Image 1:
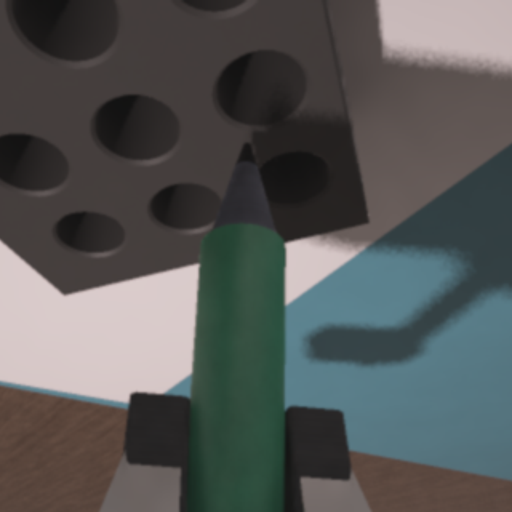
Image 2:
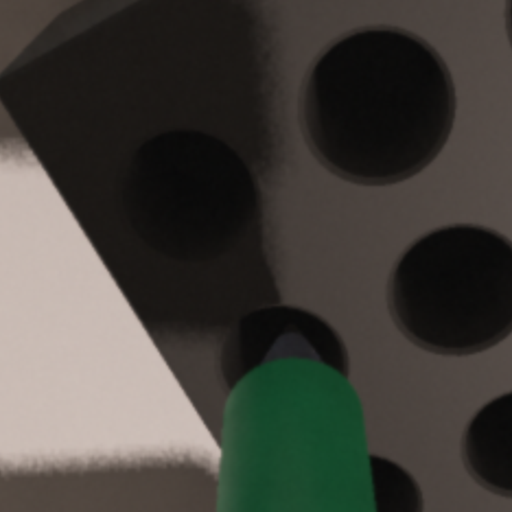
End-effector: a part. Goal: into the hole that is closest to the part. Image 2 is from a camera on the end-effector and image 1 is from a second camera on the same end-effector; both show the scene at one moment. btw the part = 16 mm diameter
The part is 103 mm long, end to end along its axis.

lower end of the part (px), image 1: (247, 145)
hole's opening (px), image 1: (261, 93)
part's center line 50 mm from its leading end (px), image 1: (238, 376)
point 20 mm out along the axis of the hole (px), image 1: (269, 175)
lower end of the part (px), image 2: (291, 329)
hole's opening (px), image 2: (281, 365)
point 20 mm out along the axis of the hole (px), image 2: (268, 443)
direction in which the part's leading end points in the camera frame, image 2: [0.00, -0.57, 0.82]
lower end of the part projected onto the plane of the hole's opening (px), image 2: (293, 312)
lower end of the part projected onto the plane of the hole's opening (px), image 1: (245, 126)
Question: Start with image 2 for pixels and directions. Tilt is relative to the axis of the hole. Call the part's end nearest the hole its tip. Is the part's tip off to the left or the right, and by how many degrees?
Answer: The left, 4.4°
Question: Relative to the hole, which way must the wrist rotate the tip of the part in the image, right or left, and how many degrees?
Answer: Right, 4.4 degrees
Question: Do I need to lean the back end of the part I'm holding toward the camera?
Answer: No.
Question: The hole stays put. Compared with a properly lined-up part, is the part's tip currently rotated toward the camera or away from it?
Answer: The tip is rotated 3.0° away from the camera.
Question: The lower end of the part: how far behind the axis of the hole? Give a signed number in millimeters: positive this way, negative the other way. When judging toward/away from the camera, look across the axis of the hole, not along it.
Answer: -8
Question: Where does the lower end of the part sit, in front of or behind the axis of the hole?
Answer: in front
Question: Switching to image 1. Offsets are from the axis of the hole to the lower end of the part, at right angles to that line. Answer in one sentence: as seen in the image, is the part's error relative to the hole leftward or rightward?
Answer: Its error is leftward.
